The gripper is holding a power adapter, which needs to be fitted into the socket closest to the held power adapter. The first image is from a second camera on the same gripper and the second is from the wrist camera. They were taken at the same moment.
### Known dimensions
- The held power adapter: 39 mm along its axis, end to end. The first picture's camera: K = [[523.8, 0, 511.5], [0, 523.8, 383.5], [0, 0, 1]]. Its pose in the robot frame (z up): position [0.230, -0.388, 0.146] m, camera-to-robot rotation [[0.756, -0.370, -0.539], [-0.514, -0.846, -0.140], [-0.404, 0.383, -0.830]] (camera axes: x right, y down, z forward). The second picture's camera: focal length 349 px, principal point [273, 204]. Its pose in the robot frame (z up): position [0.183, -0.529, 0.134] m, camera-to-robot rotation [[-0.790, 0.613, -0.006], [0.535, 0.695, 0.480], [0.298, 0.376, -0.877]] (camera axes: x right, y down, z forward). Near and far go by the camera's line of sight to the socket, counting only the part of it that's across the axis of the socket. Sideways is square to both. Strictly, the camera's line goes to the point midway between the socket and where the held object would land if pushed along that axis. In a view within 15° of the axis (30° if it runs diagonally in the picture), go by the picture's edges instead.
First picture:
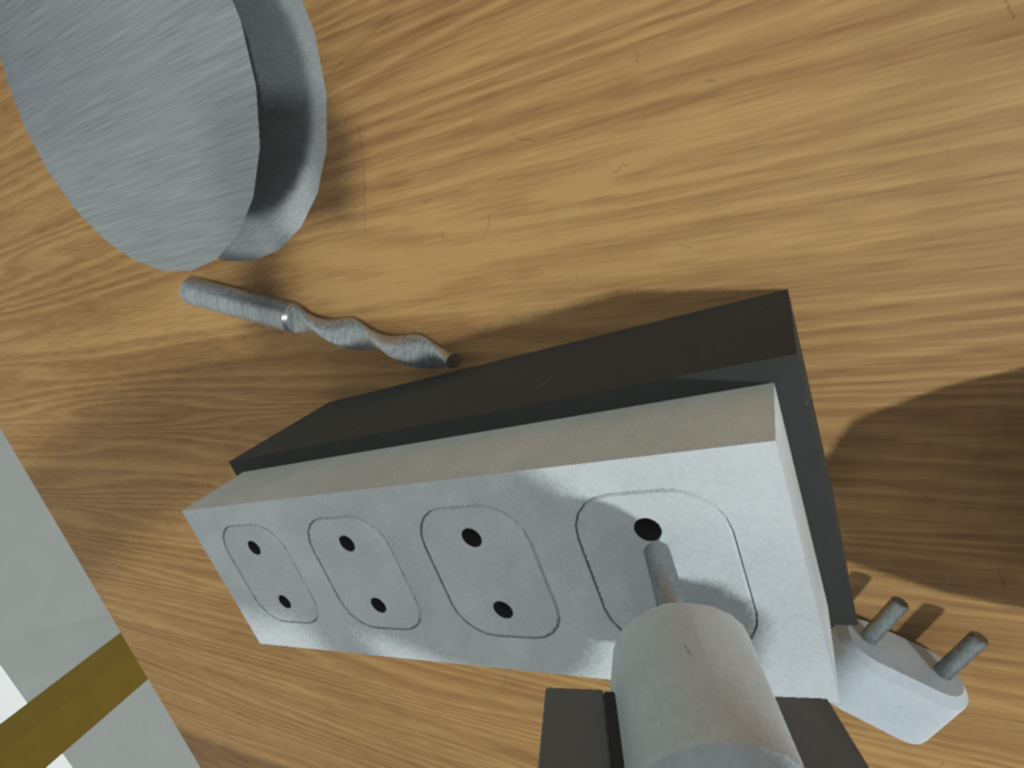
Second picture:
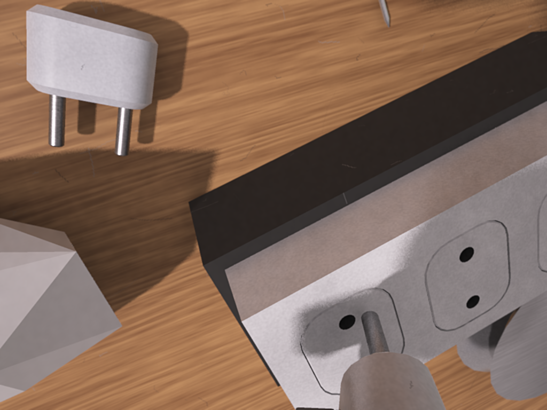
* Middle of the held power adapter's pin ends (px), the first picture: [651, 591]
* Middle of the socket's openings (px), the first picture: [662, 574]
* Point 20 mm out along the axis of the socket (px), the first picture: [639, 667]
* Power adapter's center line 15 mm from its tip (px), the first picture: [669, 667]
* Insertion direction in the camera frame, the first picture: [0.40, -0.38, 0.83]
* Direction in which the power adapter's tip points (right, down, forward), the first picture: [0.06, -0.41, 0.91]
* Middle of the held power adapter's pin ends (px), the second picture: [366, 344]
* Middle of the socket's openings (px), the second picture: [356, 344]
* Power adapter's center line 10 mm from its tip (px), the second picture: [373, 376]
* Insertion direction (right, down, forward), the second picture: [-0.30, -0.38, 0.88]
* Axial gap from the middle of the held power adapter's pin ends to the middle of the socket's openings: 2.6 mm
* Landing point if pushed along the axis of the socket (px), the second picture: [361, 337]
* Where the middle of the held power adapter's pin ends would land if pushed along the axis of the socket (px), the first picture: [653, 581]
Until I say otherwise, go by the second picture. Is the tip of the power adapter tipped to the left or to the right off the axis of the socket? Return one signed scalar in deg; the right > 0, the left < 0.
18
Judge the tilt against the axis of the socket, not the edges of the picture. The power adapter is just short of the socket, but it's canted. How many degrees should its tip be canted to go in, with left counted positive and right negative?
+18°
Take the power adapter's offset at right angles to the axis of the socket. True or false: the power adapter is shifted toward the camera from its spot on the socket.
True
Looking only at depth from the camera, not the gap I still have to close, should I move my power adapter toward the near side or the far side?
Toward the far side.
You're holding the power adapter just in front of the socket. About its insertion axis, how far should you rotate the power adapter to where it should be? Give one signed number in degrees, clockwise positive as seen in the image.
-21°
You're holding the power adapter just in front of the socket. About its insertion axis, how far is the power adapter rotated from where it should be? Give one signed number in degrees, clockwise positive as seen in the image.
+21°
